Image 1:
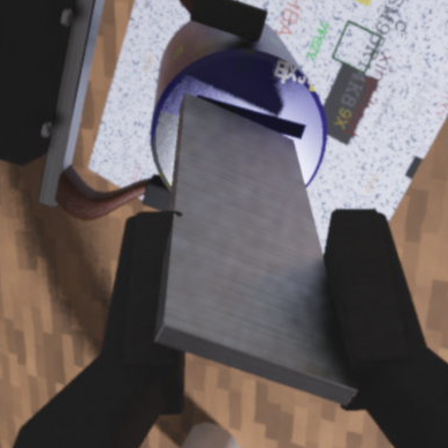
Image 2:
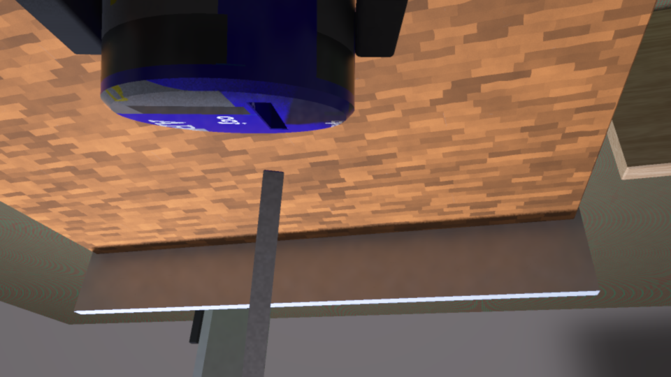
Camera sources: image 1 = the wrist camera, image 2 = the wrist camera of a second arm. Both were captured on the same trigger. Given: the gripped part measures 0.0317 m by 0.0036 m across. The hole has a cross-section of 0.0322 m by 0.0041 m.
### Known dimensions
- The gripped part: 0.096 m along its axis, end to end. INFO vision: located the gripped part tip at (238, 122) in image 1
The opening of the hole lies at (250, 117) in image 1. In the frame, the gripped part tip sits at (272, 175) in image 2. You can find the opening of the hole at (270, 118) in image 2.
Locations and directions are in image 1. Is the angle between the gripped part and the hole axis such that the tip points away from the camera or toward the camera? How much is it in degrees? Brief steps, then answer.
Tip at (238, 122)
50 mm back along its center line: (246, 214)
If it were straight, that would be at (255, 195)
The difference has a component of 15.8 px away from the camera
At about 4.53 px/mm, that's 15.8 / 4.53 = 3.5 mm
Its tail end leans asin(3.5 / 50) = 4° that way, so its tip points toward the camera
Answer: 4° toward
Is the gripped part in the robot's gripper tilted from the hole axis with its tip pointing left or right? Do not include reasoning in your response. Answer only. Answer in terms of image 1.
right
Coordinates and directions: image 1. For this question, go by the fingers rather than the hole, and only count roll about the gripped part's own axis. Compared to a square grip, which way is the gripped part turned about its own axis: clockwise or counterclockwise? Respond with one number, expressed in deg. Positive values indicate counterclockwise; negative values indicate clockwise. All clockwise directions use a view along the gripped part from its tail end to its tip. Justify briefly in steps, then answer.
Across its tip, its midline runs from (183, 97) to (290, 145)
Square in the fingers, that would run from (178, 122) to (297, 121)
So it's rolled about 25° clockwise
Answer: -25
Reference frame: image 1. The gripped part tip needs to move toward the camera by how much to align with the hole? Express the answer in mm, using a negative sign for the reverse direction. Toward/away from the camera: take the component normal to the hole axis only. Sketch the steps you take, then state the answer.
Image 1: tip at (238, 122), hole at (250, 117)
Image 2: tip at (272, 175), hole at (270, 118)
Let g be the gap along the axis, d the offset away from image 1's camera, and s the offset to the right in image 1
s ≈ -3.5 mm
In image 1 it looks 0.2 mm out along the axis: 0.3 g + 0.95 d + 0.03 s = 0.2
In image 2 it looks 11.6 mm out along the axis: 0.99 g + 0.11 d + 0.13 s = 11.6
Solving: g = 12.6 mm, d = -3.7 mm
Answer: -3.7
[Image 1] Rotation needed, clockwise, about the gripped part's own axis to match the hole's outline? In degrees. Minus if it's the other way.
-8
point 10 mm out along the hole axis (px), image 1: (253, 128)
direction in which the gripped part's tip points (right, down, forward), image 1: [-0.03, -0.54, 0.84]
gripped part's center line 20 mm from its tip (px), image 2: (262, 272)
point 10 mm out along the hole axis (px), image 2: (270, 164)
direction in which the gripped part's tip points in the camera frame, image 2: [0.10, -0.99, 0.04]
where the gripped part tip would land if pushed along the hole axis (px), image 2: (273, 114)
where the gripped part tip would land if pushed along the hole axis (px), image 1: (234, 108)
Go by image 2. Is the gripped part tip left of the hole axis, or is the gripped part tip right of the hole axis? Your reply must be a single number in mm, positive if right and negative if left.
0.5
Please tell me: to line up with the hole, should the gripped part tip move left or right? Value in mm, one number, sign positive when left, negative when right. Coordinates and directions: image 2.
0.5
